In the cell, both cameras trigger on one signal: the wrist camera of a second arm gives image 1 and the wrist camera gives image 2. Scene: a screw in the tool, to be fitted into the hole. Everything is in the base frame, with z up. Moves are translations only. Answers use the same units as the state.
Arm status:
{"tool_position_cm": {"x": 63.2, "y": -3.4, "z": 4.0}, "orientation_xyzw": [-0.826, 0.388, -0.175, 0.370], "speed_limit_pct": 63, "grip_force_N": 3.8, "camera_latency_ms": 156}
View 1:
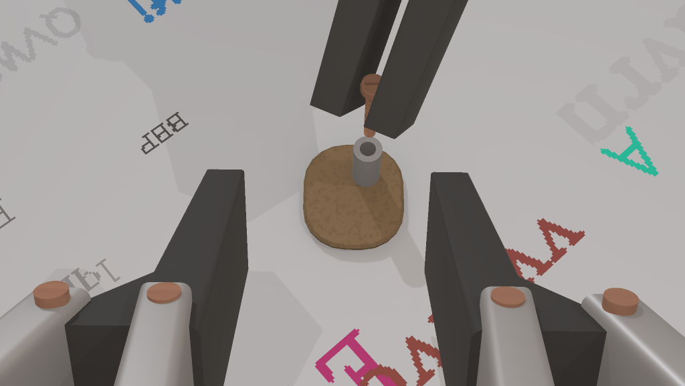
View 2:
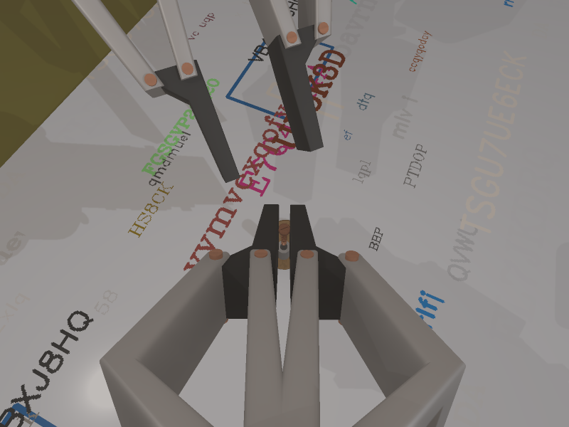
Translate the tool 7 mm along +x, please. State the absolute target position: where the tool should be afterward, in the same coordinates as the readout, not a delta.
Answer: {"x": 63.9, "y": -3.4, "z": 4.0}

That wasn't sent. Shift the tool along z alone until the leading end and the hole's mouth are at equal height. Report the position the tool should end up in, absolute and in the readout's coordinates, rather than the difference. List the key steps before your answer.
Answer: Now at {"x": 63.2, "y": -3.4, "z": 4.0}
Move by {"x": 0.0, "y": 0.0, "z": -0.8}
x: 63.2 + 0.0 = 63.2
y: -3.4 + 0.0 = -3.4
z: 4.0 - 0.8 = 3.2
Answer: {"x": 63.2, "y": -3.4, "z": 3.2}

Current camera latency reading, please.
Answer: 156 ms
